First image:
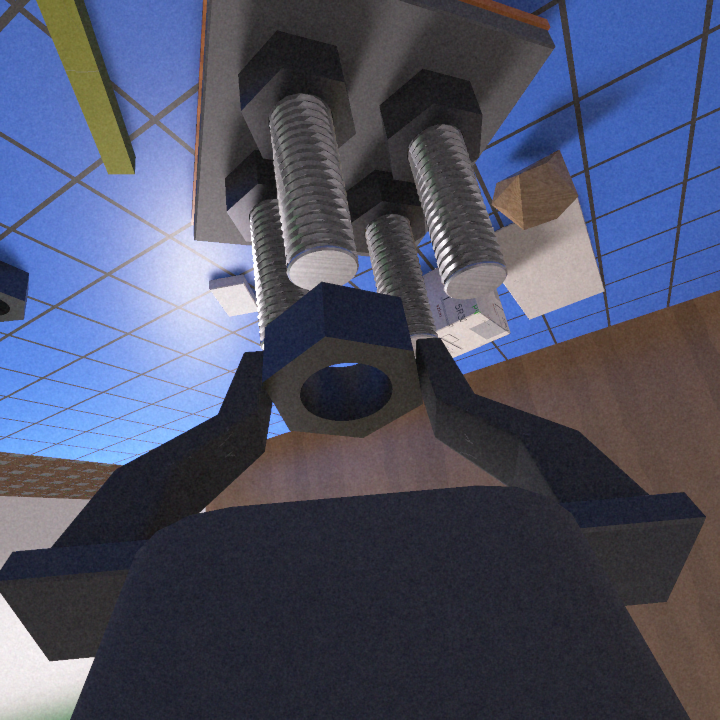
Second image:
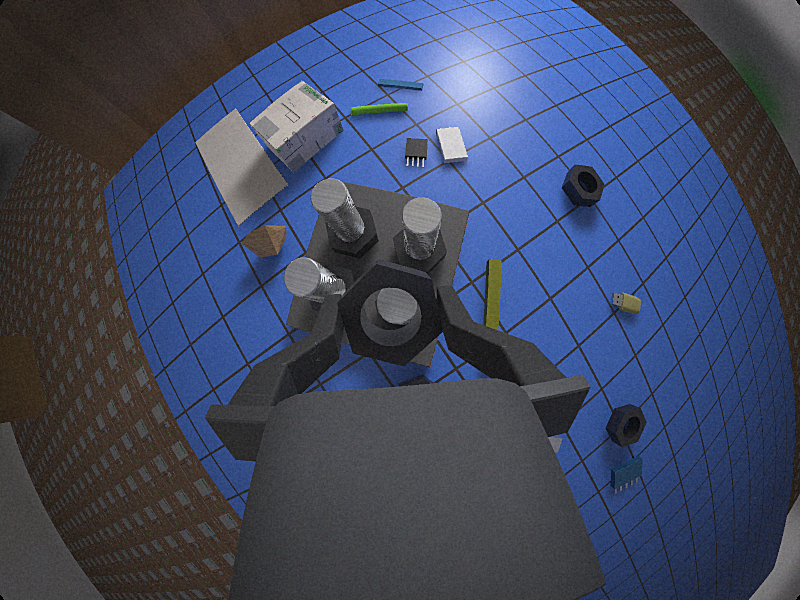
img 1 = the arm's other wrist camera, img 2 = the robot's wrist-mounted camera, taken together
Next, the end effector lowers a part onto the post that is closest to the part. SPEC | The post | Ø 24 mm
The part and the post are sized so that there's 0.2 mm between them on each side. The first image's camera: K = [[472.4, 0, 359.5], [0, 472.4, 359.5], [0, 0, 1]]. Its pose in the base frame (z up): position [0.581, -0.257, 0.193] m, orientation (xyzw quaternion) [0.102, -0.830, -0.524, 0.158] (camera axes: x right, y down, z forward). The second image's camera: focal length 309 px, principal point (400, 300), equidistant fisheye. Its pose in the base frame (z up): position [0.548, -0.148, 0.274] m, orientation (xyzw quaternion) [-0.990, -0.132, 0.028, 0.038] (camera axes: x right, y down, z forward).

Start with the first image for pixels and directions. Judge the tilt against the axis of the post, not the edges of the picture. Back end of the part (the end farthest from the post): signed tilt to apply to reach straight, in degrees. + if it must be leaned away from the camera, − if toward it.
18°
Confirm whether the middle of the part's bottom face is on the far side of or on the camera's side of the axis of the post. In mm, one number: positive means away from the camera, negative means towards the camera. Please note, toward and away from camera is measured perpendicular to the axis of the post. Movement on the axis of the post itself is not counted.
-2.9
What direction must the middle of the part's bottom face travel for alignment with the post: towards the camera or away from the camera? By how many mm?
Away, 2.9 mm
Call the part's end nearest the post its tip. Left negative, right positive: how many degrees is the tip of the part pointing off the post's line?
3°
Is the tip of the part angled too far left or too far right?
Too far right
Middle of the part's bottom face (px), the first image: (341, 339)
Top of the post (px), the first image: (323, 271)
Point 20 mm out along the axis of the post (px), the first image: (331, 326)
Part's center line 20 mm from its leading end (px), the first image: (346, 392)
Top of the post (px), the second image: (397, 302)
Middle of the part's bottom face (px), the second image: (390, 305)
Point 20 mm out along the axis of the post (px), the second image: (395, 299)
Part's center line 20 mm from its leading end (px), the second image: (390, 317)
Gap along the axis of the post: 26.1 mm
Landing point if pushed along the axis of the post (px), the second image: (394, 308)
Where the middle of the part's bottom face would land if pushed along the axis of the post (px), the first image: (329, 265)
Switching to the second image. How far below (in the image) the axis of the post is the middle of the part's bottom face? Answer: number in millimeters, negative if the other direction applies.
3.1
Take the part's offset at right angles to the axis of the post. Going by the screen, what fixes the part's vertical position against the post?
Bring it higher
